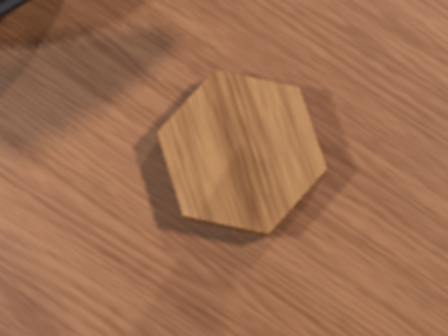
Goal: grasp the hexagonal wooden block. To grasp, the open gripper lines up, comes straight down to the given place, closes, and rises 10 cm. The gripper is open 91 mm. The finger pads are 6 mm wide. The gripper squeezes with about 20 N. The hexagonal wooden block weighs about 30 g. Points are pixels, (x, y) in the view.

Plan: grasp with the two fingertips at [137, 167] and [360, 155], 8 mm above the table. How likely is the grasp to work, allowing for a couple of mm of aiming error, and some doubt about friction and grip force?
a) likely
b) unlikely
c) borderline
a
